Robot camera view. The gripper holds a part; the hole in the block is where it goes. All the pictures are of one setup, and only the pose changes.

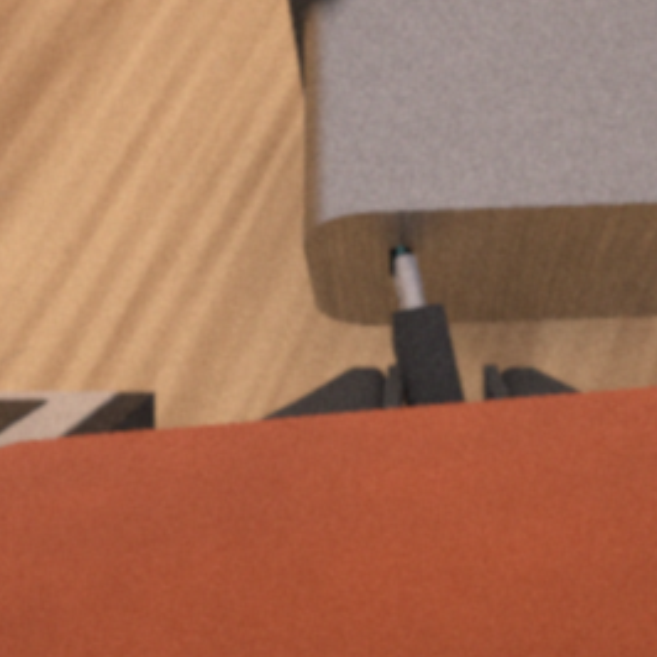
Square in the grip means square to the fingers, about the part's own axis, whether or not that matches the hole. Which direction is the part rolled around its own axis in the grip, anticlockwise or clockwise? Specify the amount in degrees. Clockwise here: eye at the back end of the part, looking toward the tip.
Clockwise, 1 degree

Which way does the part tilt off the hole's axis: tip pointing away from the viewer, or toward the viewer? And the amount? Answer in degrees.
Toward, 4 degrees

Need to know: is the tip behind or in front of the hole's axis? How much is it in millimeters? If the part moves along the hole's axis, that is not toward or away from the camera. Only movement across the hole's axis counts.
In front, 2 mm

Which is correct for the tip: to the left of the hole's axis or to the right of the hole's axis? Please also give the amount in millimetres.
0 mm
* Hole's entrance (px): (401, 262)

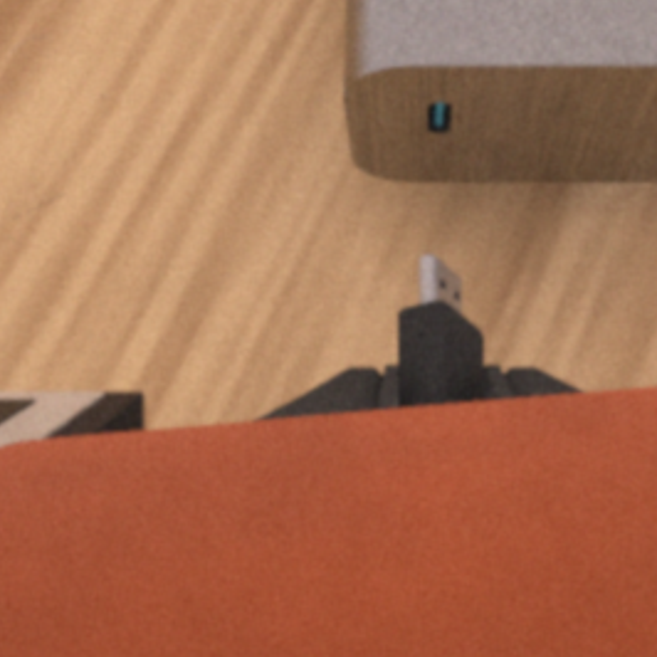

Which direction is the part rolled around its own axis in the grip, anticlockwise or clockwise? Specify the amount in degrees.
Anticlockwise, 30 degrees

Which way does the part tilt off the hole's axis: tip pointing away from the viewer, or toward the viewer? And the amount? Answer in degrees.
Away, 10 degrees

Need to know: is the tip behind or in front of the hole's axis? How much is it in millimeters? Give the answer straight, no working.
Behind, 5 mm

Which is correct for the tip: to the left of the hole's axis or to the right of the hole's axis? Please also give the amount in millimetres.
0 mm
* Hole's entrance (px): (439, 118)

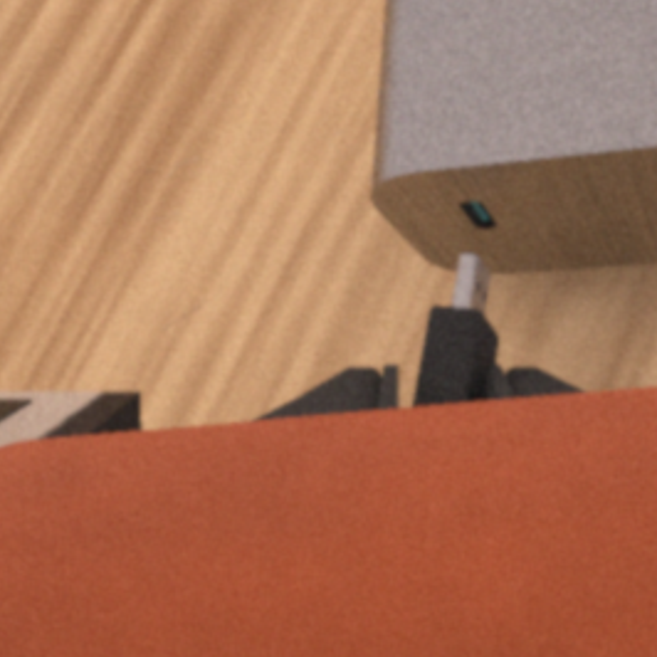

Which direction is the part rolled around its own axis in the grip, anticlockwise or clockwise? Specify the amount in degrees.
Anticlockwise, 16 degrees

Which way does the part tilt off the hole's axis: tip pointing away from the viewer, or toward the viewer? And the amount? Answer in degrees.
Toward, 2 degrees

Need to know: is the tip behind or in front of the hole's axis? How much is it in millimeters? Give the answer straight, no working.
0 mm

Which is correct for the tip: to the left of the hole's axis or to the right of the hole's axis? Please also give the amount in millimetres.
0 mm
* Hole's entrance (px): (478, 215)

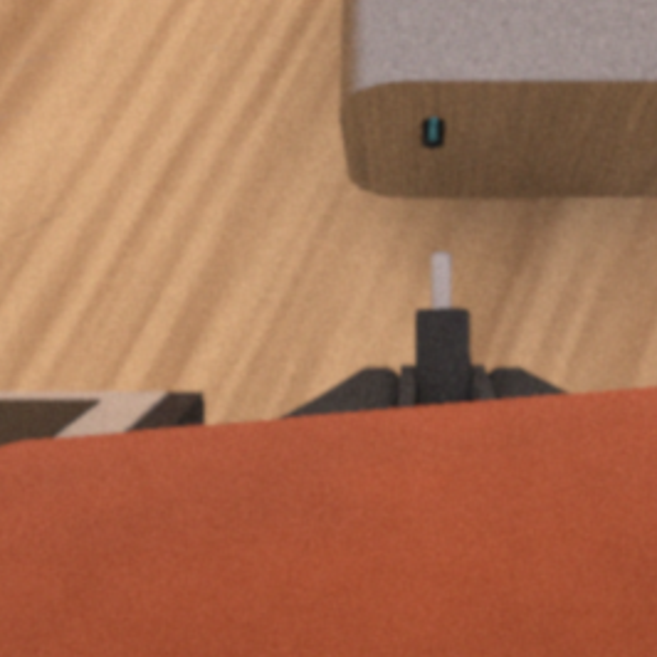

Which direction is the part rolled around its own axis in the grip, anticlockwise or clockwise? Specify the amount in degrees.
0 degrees

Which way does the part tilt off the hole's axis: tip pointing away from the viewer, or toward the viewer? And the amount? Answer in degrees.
Toward, 3 degrees

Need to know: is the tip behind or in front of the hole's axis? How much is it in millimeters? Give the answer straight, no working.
In front, 2 mm

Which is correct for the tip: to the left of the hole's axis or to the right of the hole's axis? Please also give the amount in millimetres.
Right, 1 mm
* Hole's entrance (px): (433, 133)

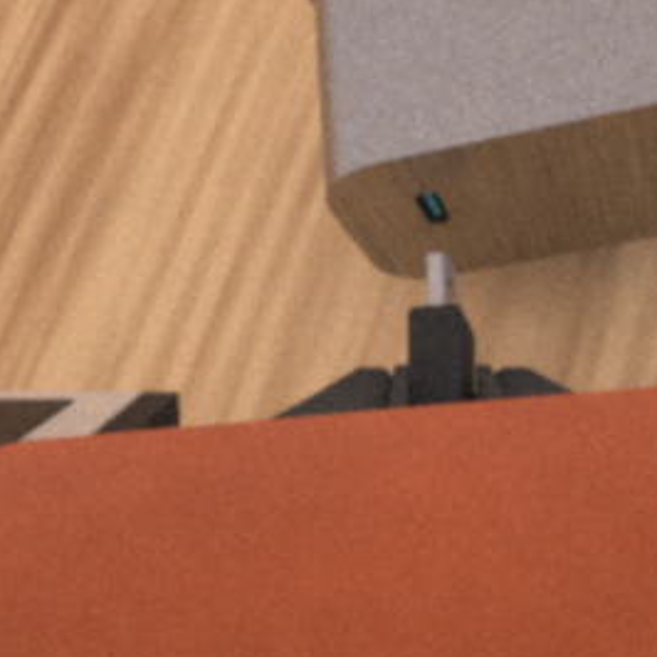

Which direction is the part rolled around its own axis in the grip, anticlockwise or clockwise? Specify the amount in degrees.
Anticlockwise, 12 degrees

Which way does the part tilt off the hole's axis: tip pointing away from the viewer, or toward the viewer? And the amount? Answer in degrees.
Toward, 3 degrees

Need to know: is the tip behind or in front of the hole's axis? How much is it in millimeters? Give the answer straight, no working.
Behind, 2 mm

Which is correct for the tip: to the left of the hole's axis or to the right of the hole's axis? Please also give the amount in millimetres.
0 mm
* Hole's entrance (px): (432, 208)

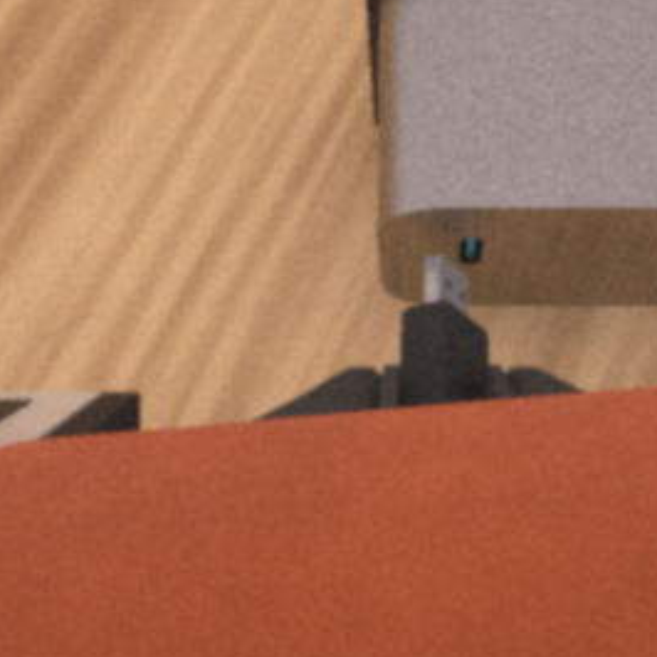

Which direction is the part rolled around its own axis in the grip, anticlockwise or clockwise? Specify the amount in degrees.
Anticlockwise, 31 degrees

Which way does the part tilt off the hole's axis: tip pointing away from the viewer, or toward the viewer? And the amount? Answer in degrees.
Away, 6 degrees

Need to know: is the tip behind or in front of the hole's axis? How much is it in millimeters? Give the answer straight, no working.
In front, 2 mm

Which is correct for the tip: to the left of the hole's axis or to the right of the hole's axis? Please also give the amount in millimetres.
Left, 3 mm
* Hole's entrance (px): (471, 251)

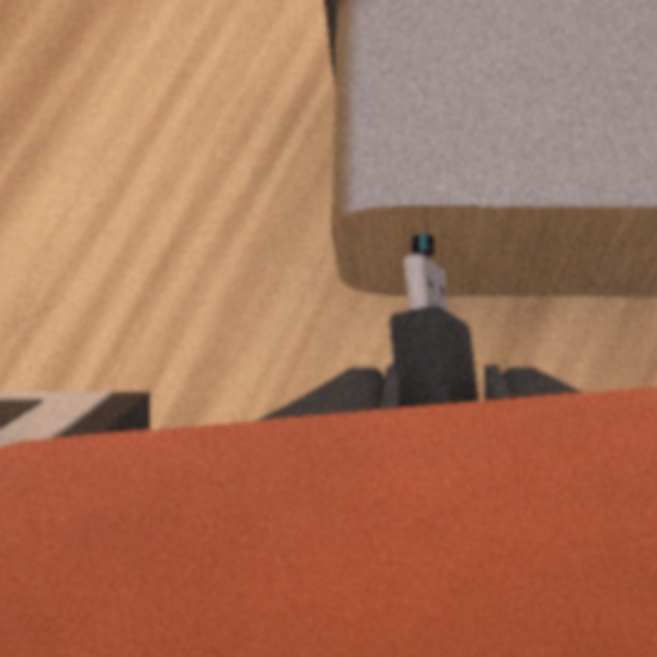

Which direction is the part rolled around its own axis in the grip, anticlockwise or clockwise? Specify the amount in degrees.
Anticlockwise, 24 degrees

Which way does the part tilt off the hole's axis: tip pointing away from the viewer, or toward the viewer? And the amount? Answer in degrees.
0 degrees

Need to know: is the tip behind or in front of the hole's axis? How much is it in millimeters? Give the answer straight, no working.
In front, 8 mm

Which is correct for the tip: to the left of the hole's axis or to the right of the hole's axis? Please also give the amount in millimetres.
0 mm
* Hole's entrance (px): (423, 246)
